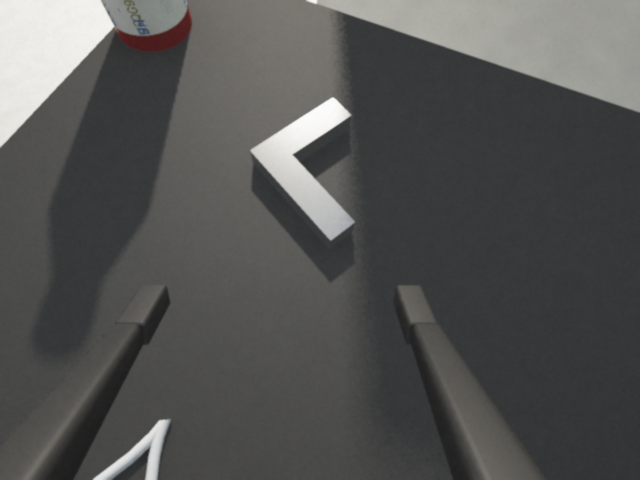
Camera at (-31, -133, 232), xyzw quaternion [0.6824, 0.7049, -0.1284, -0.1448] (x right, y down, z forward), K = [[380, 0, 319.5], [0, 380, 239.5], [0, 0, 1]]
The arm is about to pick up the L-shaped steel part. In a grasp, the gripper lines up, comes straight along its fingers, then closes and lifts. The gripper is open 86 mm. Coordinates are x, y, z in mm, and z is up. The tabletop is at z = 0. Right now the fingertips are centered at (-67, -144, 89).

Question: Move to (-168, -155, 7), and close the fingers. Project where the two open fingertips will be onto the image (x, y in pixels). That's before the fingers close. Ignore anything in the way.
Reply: (219, 177) and (345, 179)

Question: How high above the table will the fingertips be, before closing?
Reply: 7 mm

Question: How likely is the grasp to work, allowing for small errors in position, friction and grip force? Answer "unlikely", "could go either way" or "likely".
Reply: could go either way

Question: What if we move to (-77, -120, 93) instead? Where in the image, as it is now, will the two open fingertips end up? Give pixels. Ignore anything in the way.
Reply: (233, 267) and (457, 268)

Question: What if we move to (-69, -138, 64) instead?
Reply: (201, 302) and (395, 302)

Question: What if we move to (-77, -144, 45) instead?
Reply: (202, 295) and (374, 295)

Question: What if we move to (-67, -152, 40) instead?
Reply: (187, 318) and (359, 318)
